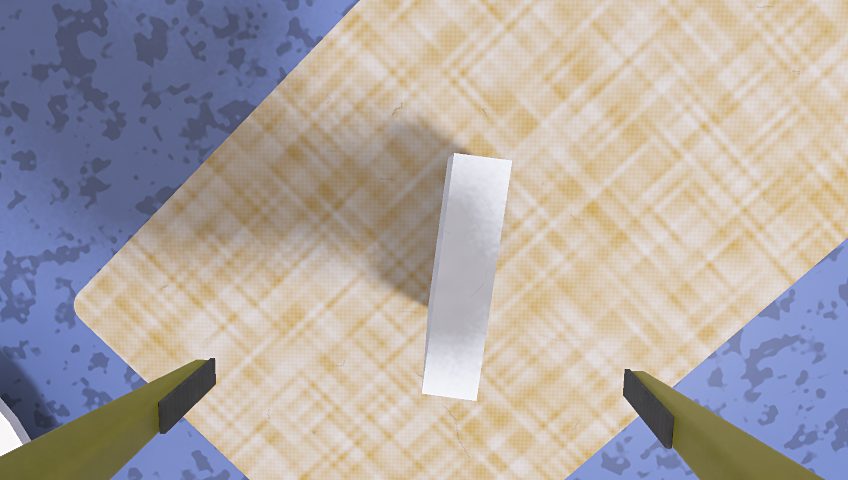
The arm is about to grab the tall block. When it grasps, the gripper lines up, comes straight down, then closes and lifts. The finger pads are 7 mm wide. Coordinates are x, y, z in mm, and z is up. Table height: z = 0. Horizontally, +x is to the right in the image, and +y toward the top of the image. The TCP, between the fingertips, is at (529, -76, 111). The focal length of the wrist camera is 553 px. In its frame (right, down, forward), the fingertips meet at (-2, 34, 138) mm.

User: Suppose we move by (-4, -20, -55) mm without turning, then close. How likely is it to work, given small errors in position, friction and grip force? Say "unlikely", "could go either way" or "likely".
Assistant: unlikely
